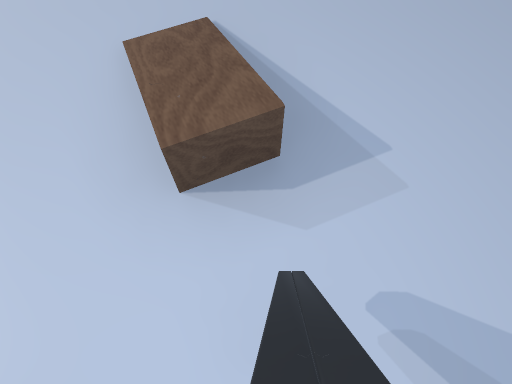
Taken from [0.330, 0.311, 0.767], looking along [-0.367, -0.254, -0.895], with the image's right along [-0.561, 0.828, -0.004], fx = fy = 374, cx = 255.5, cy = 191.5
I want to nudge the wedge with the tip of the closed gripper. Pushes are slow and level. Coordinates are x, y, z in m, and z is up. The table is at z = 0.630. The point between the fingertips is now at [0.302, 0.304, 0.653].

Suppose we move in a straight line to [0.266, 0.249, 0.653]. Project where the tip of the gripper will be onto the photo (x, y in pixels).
[215, 118]

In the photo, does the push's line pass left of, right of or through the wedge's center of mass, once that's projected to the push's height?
Through it

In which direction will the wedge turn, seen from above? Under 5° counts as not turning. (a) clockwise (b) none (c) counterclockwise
b

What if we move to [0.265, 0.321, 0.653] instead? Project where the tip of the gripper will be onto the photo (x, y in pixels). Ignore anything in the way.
[395, 216]

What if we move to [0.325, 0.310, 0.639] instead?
[264, 362]
